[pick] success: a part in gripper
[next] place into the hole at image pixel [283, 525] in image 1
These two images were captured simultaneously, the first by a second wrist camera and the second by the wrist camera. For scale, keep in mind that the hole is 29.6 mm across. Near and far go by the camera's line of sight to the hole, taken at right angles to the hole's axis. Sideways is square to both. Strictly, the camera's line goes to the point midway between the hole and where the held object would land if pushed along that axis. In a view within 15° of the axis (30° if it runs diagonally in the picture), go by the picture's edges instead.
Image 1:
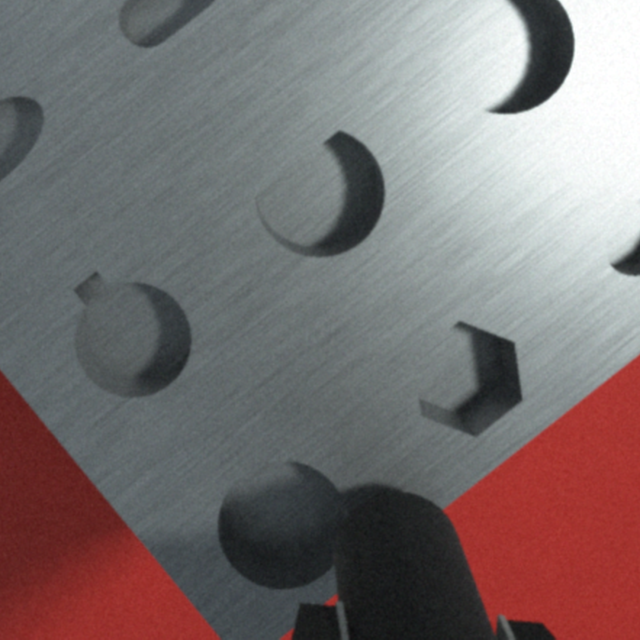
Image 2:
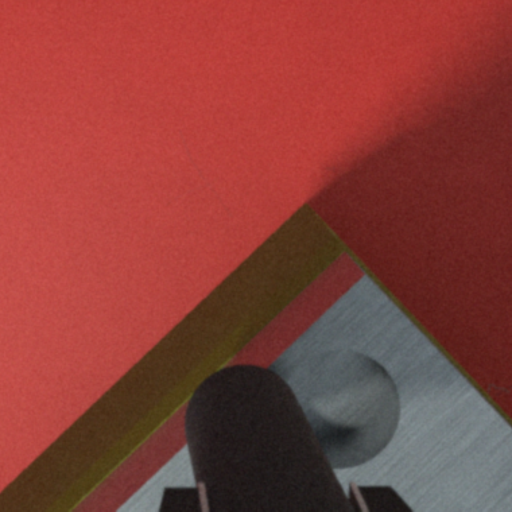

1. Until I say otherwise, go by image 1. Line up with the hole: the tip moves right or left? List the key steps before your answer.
Tip at [397, 554], hole at [283, 525]
Gap along the axis ≈ 7.9 mm
Pushed straight in, it lands at [392, 537]
Its miss has a component of 105.2 px right
Scale that way ≈ 4.41 px/mm
Offset = 105.2 / 4.41 = 23.9 mm
Final answer: left
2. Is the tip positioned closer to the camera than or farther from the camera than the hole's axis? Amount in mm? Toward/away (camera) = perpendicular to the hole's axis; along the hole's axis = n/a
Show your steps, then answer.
Image 1: tip at [397, 554], hole at [283, 525]
Image 2: tip at [243, 422], hole at [340, 409]
Let g be the gap along the axis, d the offset away from image 1's camera, and s the offset to the right in image 1
s ≈ 23.8 mm
In image 1 it looks 7.4 mm out along the axis: 0.42 g + 0.9 d - 0.11 s = 7.4
In image 2 it looks -7.1 mm out along the axis: 0.46 g - 0.87 d - 0.18 s = -7.1
Solving: g = 7.9 mm, d = 7.4 mm
Final answer: 7.4 mm farther
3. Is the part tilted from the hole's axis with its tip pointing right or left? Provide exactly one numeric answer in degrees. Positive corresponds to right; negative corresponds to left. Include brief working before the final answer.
Tip at [397, 554]
30 mm back along its center line: [414, 630]
If it were straight, that would be at [420, 630]
The difference has a component of 5.8 px left
At about 5.31 px/mm, that's 5.8 / 5.31 = 1.1 mm
Its back end leans asin(1.1 / 30) = 2° that way, so its tip points right
Final answer: 2
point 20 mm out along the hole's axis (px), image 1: [285, 569]
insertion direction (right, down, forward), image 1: [-0.03, -0.03, 1.00]
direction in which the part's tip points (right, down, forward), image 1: [0.01, -0.03, 1.00]
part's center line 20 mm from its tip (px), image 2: [258, 466]
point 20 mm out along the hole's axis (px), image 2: [361, 450]
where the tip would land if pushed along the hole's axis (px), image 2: [238, 407]
